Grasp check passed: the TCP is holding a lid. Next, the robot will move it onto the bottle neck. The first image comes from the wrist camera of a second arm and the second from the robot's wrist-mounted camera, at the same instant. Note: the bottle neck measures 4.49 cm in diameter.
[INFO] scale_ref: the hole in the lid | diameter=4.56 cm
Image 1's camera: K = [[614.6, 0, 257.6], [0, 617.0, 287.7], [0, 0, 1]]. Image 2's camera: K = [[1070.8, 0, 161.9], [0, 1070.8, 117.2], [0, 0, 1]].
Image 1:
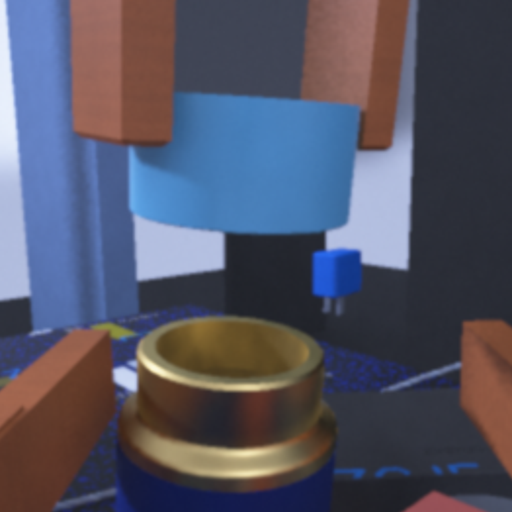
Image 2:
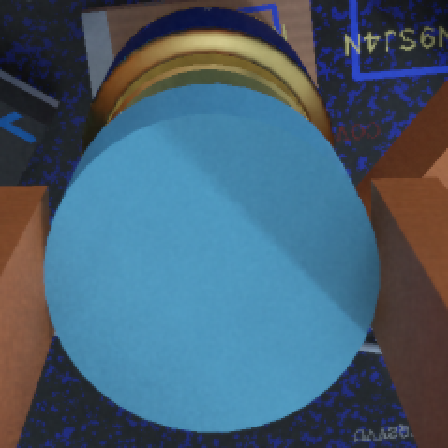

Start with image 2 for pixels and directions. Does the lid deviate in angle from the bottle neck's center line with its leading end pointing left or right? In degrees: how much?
0°
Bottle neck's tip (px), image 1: (232, 346)
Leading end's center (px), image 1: (240, 212)
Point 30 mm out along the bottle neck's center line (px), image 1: (239, 222)
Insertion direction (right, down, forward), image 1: [-0.06, 0.96, 0.28]
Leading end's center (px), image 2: (209, 226)
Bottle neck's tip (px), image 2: (208, 177)
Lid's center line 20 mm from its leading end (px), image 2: (210, 267)
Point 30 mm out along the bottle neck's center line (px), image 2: (209, 223)
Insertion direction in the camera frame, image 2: [0.04, -0.21, 0.98]
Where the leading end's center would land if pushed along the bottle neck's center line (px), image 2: (208, 176)
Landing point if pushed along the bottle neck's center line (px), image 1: (232, 346)
